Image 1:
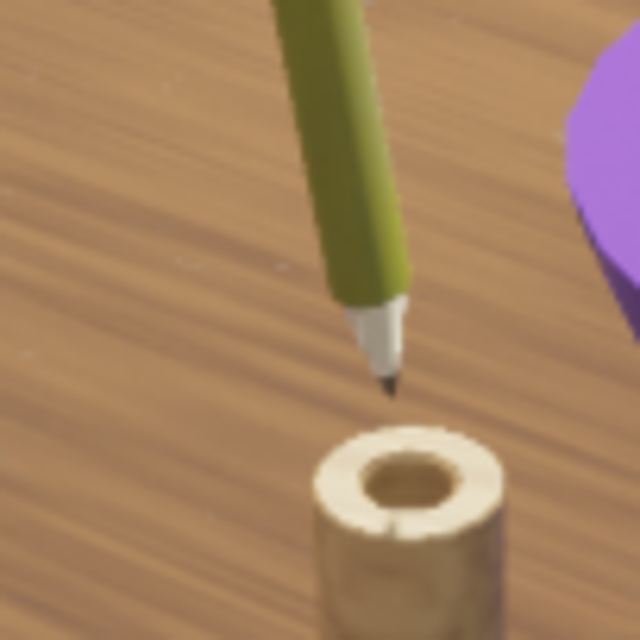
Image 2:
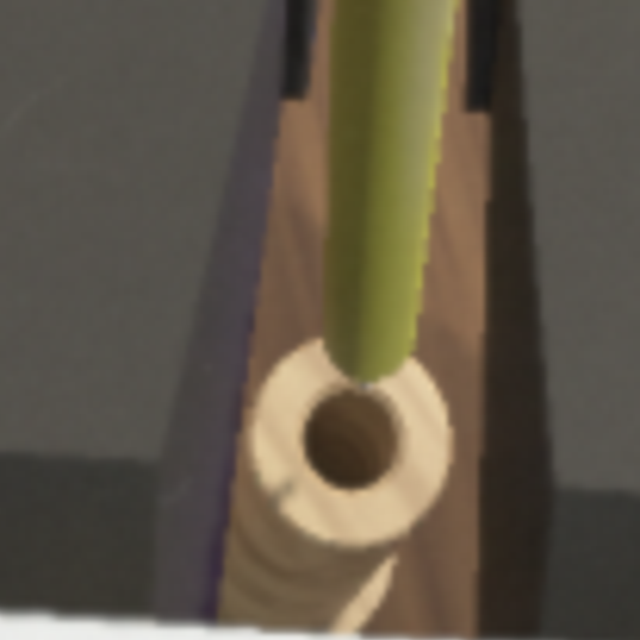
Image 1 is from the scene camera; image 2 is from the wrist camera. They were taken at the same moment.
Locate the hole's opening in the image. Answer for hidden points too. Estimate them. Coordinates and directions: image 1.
(409, 480)

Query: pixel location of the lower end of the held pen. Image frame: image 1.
(391, 396)

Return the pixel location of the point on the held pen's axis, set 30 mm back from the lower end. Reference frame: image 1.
(339, 125)

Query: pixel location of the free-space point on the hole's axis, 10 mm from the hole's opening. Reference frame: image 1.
(409, 389)

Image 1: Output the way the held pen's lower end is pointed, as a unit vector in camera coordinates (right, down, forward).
[0.22, 0.69, 0.69]

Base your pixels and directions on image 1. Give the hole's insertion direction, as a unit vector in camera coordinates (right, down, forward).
[0.07, 0.76, 0.65]

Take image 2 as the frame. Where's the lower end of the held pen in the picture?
(364, 385)

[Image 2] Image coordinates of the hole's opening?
(351, 438)

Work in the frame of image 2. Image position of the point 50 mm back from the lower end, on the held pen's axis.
(382, 151)

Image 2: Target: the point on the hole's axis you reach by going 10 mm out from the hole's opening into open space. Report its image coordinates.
(373, 405)

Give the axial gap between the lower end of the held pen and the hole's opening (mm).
8.5 mm

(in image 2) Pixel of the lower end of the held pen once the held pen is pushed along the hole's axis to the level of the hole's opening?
(346, 414)

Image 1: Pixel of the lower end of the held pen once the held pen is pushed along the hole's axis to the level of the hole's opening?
(392, 473)

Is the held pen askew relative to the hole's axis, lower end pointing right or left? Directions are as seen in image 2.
right

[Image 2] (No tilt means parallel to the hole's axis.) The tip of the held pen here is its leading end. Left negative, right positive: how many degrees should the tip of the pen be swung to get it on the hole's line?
-9°

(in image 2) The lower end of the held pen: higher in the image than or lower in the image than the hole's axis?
higher

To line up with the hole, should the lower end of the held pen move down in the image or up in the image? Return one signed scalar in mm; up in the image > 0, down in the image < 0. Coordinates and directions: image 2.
-1.9

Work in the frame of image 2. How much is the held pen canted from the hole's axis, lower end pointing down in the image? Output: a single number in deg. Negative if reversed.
1

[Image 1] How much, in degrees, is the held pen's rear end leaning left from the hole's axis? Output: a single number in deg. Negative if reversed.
8

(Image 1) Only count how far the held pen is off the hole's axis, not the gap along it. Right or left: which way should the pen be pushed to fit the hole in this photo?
It should be pushed to the right.
